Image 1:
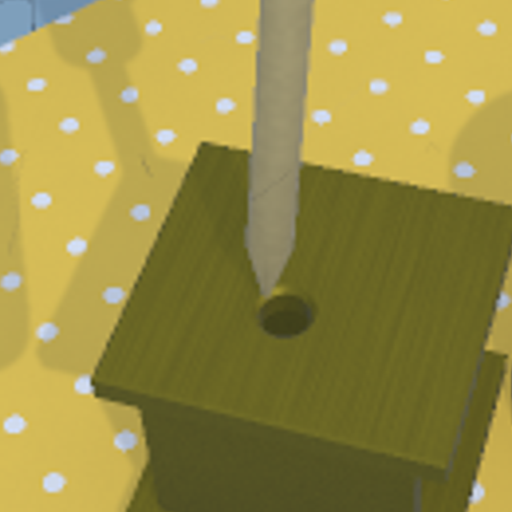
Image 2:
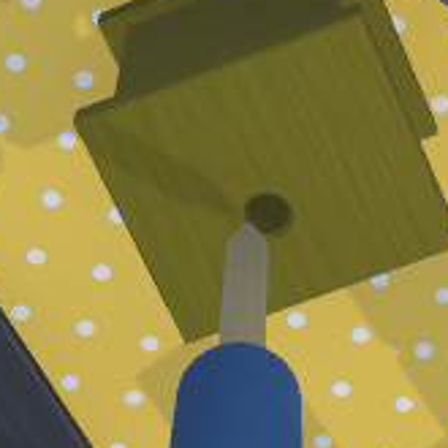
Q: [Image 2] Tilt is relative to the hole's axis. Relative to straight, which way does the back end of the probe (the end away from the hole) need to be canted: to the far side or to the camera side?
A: Far side
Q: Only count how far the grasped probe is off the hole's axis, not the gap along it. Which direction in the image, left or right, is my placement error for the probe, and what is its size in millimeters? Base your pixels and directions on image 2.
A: Left, 2.0 mm
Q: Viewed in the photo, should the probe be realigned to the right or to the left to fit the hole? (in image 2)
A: Right
